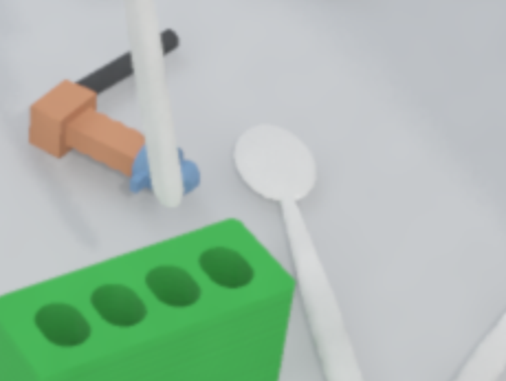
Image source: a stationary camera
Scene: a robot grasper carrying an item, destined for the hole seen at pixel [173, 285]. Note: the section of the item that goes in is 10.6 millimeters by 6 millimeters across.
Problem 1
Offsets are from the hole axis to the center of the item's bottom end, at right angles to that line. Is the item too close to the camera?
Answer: No.
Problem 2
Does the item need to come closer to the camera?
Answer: Yes.
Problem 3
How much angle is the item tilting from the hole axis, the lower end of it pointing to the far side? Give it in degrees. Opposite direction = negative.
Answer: -17
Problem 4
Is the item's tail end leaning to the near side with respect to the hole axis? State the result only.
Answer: No
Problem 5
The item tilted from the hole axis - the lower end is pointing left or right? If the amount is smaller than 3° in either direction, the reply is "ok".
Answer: Right
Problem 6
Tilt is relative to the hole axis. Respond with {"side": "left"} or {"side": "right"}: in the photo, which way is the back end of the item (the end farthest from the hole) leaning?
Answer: {"side": "left"}
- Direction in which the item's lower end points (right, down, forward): [0.17, 0.89, 0.42]
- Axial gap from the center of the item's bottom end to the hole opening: 18.5 mm
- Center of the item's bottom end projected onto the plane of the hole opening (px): (165, 252)
